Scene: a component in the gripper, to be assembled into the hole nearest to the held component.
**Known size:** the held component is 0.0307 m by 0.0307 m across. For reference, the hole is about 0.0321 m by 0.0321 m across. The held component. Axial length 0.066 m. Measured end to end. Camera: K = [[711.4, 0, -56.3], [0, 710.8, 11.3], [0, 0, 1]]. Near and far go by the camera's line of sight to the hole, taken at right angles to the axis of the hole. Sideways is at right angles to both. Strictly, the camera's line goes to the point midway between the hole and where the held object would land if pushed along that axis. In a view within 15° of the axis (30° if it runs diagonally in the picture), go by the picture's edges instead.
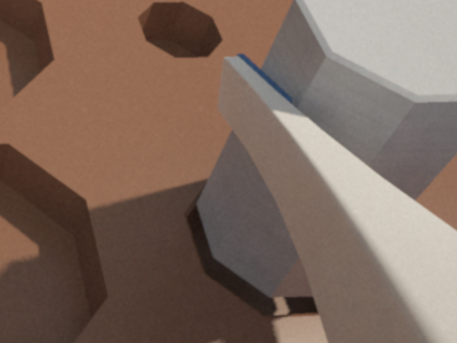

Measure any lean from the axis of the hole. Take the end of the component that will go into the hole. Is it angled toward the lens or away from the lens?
Away from the lens
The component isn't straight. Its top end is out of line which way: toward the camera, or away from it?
toward
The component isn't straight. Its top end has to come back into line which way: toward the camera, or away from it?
away
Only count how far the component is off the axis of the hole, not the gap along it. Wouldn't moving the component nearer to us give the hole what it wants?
Yes
